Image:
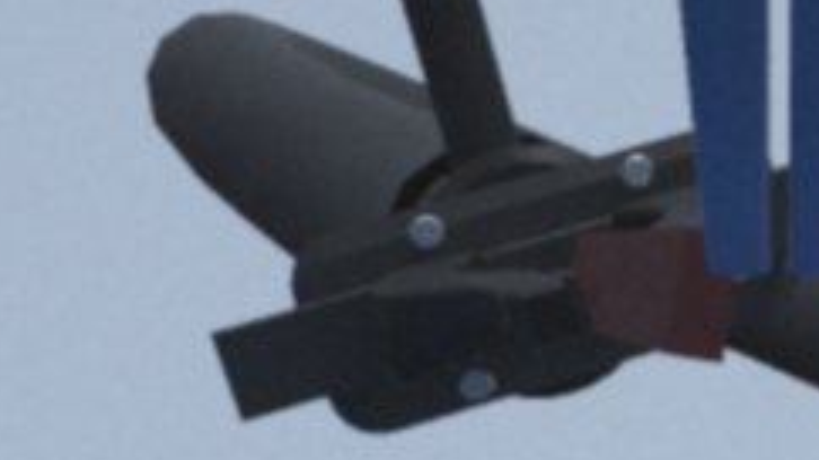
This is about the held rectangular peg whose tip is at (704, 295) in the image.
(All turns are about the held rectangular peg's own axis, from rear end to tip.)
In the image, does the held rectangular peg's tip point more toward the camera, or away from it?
toward
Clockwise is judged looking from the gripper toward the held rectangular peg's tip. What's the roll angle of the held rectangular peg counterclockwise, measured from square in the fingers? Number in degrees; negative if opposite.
26
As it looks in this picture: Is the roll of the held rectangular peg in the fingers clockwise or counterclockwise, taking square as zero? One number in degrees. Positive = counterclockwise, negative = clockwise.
-26
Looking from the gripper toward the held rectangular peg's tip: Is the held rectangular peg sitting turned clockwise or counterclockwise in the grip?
counterclockwise
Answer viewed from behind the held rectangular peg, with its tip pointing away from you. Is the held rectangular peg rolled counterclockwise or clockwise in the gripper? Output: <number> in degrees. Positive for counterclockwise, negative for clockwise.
26
